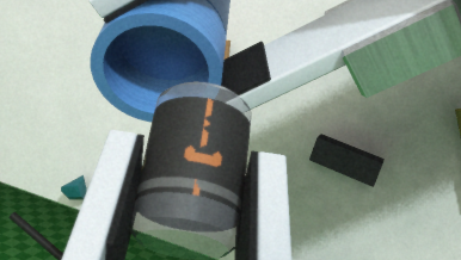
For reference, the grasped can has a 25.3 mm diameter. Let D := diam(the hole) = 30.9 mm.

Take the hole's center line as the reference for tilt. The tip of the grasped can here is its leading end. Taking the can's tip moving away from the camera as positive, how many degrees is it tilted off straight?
-21.2°
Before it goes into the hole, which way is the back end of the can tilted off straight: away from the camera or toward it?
The back end is tilted 21.2° away from the camera.
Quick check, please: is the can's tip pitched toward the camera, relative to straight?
Yes
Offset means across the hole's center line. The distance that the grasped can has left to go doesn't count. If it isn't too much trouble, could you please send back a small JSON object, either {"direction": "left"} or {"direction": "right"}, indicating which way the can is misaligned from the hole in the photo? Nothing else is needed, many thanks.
{"direction": "right"}
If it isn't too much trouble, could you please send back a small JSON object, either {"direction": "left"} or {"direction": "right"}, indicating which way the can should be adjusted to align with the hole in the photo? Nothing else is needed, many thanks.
{"direction": "left"}
